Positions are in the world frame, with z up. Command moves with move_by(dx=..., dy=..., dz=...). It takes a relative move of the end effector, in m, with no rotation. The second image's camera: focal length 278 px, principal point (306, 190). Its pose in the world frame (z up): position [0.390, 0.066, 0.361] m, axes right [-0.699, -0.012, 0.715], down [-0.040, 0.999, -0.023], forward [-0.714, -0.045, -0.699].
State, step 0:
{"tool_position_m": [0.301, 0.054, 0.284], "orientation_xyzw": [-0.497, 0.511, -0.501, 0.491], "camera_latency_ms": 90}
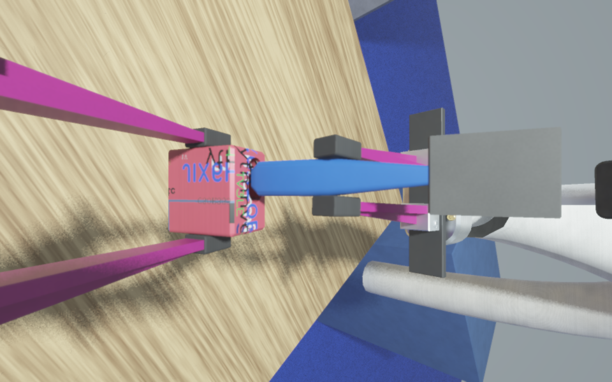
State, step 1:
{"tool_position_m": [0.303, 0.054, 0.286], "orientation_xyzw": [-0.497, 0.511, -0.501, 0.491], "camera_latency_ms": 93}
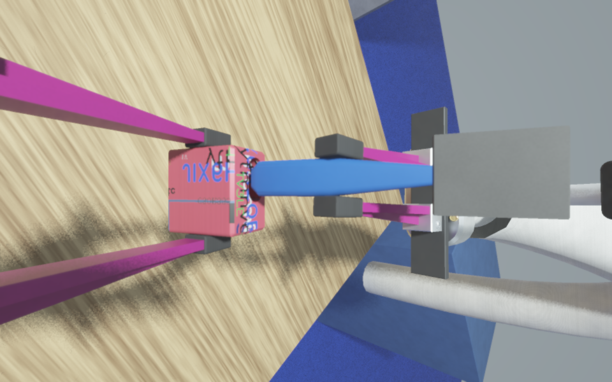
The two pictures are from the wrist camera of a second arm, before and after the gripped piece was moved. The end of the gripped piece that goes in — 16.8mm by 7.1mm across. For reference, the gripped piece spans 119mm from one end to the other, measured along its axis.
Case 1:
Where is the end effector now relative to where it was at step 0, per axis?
[0.002, 0.000, 0.002]
